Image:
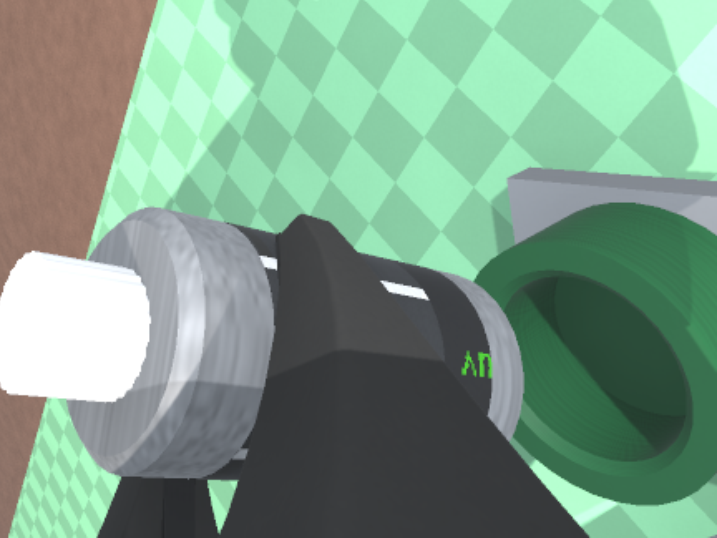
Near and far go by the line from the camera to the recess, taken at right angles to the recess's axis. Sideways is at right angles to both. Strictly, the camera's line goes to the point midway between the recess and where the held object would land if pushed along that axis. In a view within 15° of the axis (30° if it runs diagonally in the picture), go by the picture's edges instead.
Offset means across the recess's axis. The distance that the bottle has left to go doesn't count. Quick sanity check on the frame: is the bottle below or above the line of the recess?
Above

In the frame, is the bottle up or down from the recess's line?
It's up from the line in the frame.

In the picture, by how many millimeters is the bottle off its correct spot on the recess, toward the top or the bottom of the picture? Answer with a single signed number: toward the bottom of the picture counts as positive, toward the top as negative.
-11 mm

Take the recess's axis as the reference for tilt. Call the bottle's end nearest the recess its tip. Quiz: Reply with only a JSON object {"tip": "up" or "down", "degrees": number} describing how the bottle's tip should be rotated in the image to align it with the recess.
{"tip": "up", "degrees": 23}
